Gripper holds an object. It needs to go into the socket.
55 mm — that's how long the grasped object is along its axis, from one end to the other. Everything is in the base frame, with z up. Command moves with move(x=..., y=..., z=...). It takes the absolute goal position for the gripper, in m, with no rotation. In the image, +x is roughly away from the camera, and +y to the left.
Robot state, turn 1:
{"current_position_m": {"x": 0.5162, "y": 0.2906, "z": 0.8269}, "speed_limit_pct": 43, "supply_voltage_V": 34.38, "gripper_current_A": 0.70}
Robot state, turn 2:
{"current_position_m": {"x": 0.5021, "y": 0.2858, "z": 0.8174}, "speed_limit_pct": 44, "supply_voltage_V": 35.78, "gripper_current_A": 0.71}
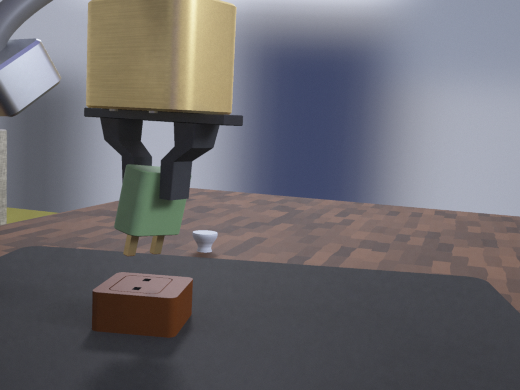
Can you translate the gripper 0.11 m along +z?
move(x=0.5021, y=0.2858, z=0.9274)
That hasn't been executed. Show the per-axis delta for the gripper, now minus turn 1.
{"x": -0.0141, "y": -0.0048, "z": -0.0095}
